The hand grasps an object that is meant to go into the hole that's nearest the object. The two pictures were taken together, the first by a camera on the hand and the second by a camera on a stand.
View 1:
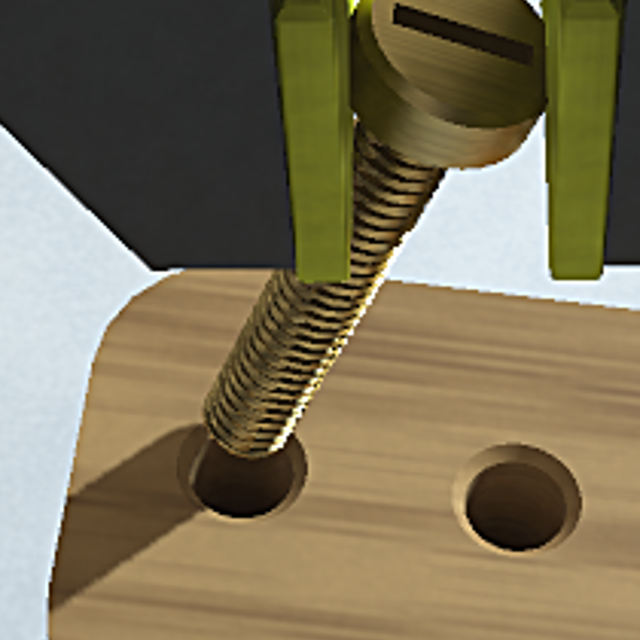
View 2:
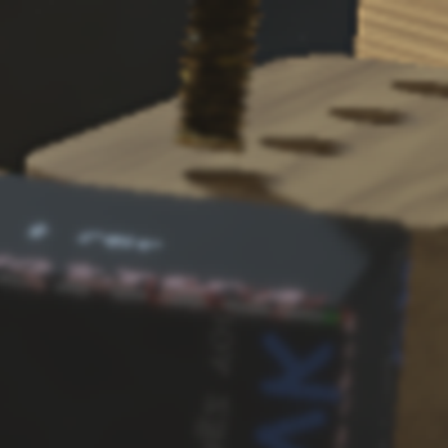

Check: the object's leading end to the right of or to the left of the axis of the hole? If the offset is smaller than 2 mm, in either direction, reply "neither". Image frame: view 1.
neither

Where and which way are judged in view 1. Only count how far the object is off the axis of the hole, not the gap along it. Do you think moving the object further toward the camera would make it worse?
No

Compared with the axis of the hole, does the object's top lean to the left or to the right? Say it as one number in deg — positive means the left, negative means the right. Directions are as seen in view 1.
-15

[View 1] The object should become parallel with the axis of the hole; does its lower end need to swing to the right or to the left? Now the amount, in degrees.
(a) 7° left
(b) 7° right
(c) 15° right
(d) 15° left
c

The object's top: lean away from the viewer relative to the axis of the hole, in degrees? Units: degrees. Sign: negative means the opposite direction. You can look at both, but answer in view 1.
1

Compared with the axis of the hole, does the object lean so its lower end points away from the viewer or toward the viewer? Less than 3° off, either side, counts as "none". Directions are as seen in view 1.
none
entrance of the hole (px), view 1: [242, 466]
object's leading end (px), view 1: [245, 420]
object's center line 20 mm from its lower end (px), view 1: [367, 204]
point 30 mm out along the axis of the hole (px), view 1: [259, 112]
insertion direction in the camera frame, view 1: [-0.09, 0.56, 0.82]
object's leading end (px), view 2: [208, 147]
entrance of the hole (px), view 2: [234, 178]
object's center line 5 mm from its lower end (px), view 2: [218, 67]
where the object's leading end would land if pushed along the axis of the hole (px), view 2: [207, 174]
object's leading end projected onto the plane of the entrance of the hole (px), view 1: [244, 437]

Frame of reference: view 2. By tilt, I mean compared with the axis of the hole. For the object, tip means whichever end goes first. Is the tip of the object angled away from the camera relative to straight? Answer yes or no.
no

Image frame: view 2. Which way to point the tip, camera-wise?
Away from the camera.

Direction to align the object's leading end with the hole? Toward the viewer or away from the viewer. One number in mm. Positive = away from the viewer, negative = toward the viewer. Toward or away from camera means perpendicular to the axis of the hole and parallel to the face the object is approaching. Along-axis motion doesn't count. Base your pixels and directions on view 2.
-0.5
